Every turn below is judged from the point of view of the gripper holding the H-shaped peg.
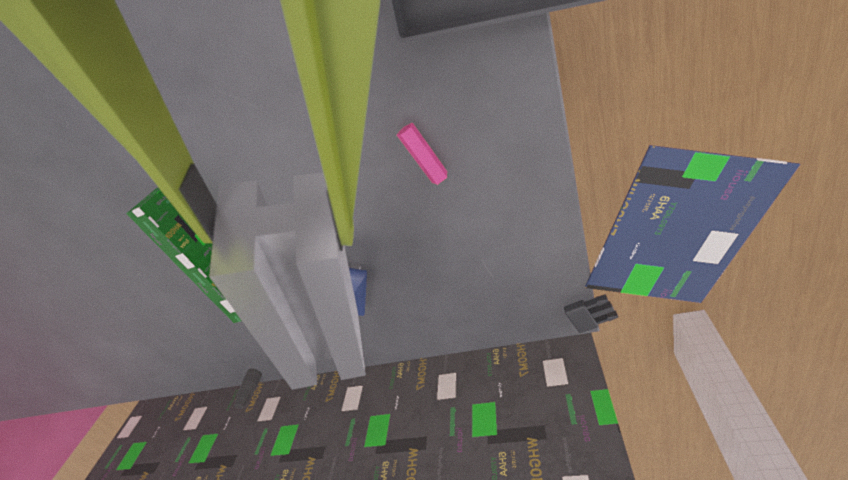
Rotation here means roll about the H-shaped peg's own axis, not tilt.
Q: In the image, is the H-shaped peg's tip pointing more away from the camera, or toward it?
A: away

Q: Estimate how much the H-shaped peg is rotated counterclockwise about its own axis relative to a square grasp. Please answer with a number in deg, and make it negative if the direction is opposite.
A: 12
